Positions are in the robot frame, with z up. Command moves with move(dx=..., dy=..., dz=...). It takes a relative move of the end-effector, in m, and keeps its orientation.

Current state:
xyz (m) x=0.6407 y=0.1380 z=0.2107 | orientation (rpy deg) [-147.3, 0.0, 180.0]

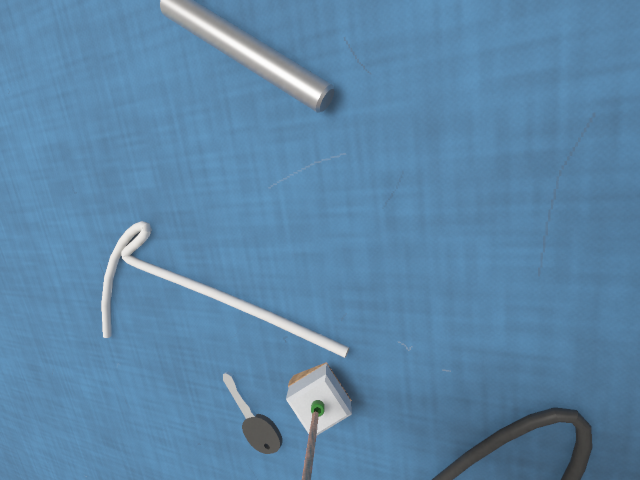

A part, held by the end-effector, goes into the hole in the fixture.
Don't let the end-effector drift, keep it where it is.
move(dx=0.0000, dy=0.0000, dz=0.0000)
